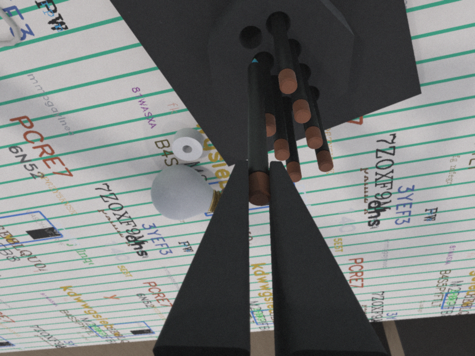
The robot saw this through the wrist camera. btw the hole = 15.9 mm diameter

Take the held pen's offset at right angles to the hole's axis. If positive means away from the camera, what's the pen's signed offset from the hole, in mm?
+1.2 mm
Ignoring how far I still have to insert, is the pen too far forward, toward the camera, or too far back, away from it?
It's too far back.
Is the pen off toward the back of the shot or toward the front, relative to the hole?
Toward the back
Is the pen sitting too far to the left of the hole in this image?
No
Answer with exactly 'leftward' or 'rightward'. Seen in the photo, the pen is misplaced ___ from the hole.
rightward
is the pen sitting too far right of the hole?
yes
